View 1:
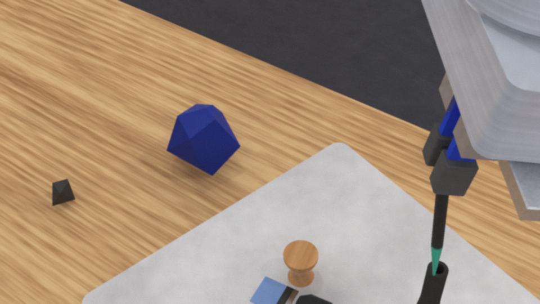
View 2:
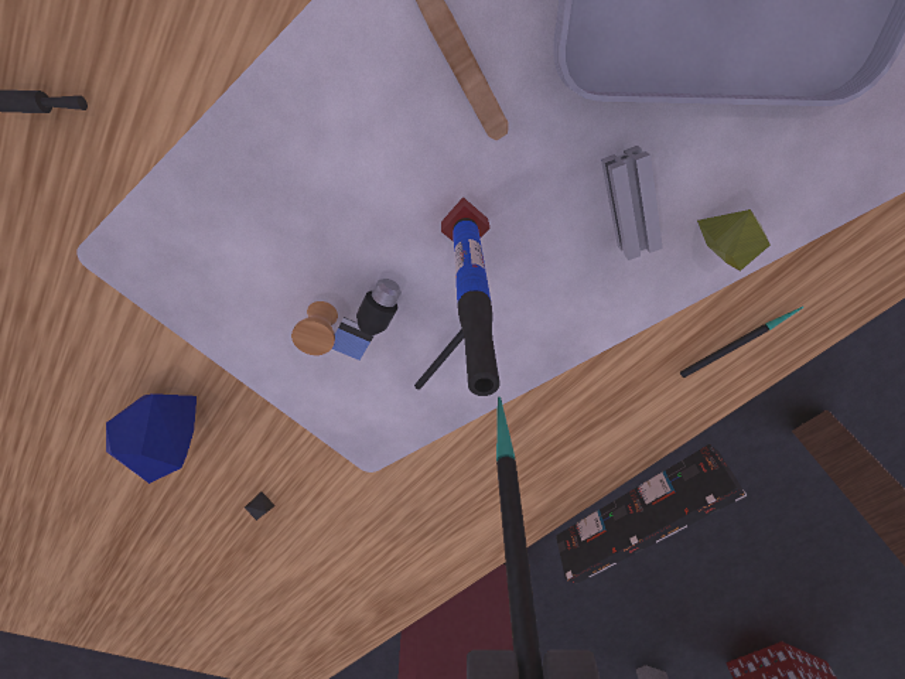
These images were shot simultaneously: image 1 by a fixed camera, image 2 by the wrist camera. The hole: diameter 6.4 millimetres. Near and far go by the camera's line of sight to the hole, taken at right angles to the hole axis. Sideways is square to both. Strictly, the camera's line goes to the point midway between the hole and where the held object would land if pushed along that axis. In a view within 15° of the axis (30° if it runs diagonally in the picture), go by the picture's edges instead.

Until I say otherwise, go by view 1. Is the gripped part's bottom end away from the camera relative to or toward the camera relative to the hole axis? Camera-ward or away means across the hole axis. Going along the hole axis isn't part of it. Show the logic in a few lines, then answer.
View 1: tip at (433, 274), hole at (438, 268)
View 2: tip at (499, 397), hole at (483, 385)
Let g be the gap along the axis, d the offset away from view 1's camera, and s the offset to the right in view 1
s ≈ -1.2 mm
In view 1 it looks -3.5 mm out along the axis: 0.58 g + 0.82 d = -3.5
In view 2 it looks 4.7 mm out along the axis: 0.67 g - 0.38 d - 0.64 s = 4.7
Solving: g = 2.5 mm, d = -6.0 mm
Answer: Toward

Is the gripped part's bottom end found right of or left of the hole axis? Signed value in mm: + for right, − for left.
-1.2

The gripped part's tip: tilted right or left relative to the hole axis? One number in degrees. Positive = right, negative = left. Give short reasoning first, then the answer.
Tip at (433, 274)
50 mm back along its center line: (440, 211)
If it were straight, that would be at (449, 212)
The difference has a component of 9.2 px left
At about 2.31 px/mm, that's 9.2 / 2.31 = 4.0 mm
Its back end leans asin(4.0 / 50) = 5° that way, so its tip points right
Answer: +5
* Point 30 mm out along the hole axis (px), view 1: (447, 233)
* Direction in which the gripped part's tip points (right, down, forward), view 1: [0.12, 0.70, 0.70]
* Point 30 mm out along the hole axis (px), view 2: (492, 456)
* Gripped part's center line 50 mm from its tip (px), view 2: (515, 545)
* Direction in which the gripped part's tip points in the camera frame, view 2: [0.00, -0.65, 0.76]
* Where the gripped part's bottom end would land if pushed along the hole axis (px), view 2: (498, 392)
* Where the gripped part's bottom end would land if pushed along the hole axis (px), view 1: (433, 277)

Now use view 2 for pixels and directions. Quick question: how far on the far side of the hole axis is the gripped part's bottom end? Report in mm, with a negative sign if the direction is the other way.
+4.2

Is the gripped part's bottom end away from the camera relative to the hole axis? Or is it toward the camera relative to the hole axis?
Away
